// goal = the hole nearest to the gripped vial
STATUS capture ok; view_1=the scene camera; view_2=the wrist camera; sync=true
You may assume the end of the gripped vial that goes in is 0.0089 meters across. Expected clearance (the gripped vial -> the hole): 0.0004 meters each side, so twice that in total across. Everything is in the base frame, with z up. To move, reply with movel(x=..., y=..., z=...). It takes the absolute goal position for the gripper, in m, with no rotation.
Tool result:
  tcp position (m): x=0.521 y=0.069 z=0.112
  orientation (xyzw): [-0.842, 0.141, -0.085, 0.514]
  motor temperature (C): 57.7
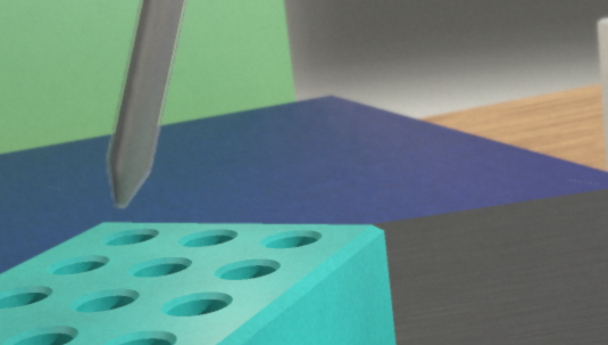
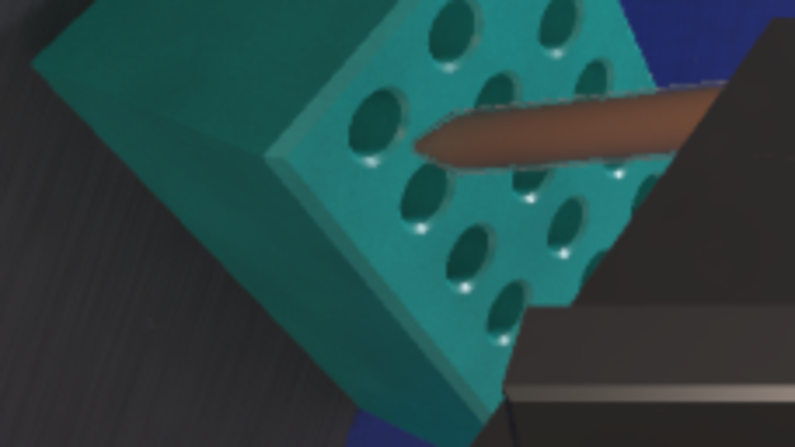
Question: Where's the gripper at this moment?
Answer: x=0.521 y=0.069 z=0.112
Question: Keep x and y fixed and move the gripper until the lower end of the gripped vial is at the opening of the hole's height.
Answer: movel(x=0.521, y=0.069, z=0.106)
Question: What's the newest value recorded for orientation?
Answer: [-0.842, 0.141, -0.085, 0.514]
